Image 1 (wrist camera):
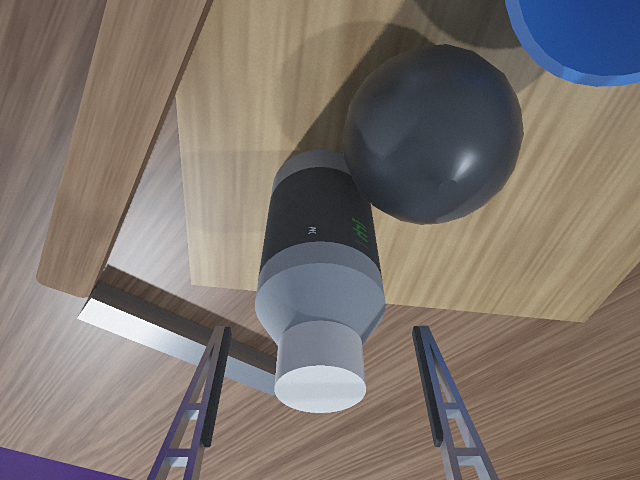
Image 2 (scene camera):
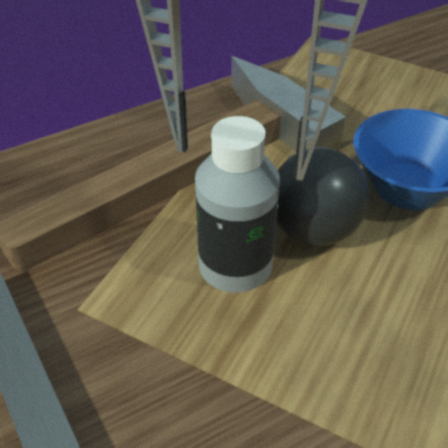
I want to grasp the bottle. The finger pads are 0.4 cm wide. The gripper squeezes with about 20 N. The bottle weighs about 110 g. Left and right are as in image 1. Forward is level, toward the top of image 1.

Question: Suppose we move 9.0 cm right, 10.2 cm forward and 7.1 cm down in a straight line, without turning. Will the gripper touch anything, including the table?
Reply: Yes
